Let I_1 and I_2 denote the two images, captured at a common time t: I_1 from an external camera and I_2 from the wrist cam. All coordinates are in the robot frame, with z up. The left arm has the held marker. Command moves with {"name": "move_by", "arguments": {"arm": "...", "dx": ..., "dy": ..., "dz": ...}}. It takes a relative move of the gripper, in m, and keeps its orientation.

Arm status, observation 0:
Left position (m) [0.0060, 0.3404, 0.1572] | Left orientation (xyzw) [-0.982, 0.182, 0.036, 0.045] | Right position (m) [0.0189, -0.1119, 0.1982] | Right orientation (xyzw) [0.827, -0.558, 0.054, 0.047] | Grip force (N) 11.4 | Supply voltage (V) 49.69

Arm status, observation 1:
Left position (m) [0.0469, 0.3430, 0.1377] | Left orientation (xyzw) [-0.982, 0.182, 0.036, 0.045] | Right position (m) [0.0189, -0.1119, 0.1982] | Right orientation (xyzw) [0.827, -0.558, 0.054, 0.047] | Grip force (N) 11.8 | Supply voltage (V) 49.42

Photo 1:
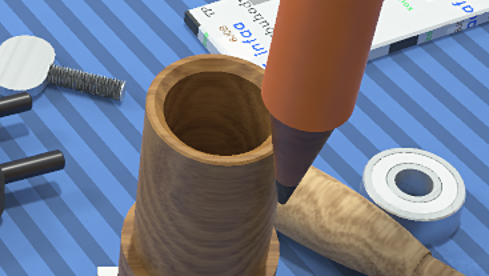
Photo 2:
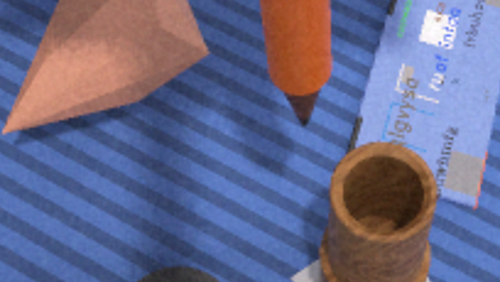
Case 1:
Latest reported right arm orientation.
[0.827, -0.558, 0.054, 0.047]
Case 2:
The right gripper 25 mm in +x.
{"name": "move_by", "arguments": {"arm": "right", "dx": 0.0250, "dy": 0.0000, "dz": 0.0000}}
